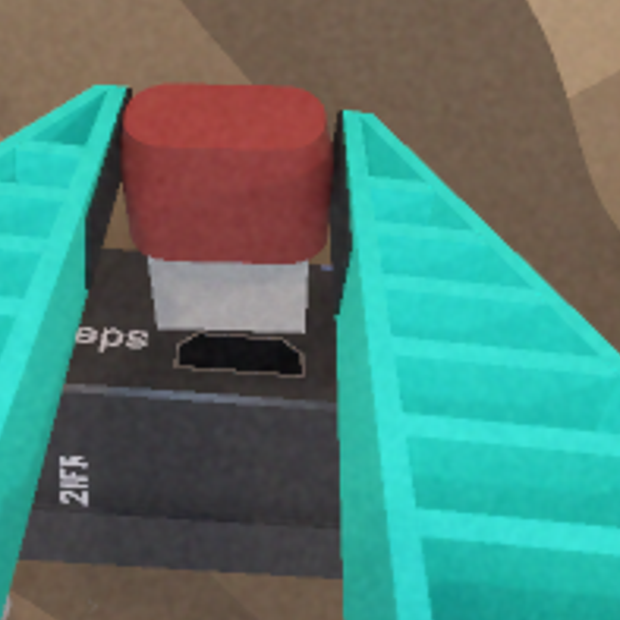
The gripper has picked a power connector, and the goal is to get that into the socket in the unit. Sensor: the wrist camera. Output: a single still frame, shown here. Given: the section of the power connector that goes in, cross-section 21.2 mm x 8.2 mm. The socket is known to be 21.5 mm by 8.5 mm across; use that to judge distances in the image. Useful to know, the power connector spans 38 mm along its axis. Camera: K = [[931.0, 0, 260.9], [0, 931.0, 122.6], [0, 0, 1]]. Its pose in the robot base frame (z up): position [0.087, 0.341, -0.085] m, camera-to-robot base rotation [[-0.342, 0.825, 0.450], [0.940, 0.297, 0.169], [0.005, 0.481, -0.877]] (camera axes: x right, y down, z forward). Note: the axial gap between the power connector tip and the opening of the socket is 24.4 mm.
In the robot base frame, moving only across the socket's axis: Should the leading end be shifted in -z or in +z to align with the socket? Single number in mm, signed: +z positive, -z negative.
-17
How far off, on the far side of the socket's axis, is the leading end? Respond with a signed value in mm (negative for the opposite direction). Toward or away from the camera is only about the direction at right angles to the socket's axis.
-17
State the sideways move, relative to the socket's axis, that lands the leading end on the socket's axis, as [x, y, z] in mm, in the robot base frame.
[-0.7, 2.9, -17.2]
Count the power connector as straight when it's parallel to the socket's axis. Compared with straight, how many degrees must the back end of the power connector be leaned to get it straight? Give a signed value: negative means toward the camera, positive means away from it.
+14°
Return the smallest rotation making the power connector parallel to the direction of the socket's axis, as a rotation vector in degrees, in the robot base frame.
[3, -13, -6]
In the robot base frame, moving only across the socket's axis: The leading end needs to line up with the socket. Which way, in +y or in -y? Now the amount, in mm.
3 mm +y
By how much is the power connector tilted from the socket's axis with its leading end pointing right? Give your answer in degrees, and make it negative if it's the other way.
5
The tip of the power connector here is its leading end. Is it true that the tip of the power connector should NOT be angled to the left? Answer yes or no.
no
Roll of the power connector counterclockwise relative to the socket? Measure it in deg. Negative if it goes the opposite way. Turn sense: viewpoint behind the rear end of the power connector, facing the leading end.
-2
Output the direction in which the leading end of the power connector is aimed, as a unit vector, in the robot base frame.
[0.91, 0.34, -0.23]
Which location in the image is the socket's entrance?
[240, 353]
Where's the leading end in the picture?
[232, 308]
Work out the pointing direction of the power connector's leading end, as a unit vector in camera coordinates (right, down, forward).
[0.00, 0.74, 0.67]
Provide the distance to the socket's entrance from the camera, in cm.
16.8 cm
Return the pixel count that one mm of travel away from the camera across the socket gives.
4.0
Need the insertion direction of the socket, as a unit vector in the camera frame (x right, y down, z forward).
[-0.10, 0.87, 0.48]
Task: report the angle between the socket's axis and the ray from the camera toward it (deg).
48
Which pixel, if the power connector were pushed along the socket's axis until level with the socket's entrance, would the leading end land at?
[219, 427]
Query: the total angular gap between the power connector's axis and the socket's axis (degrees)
15
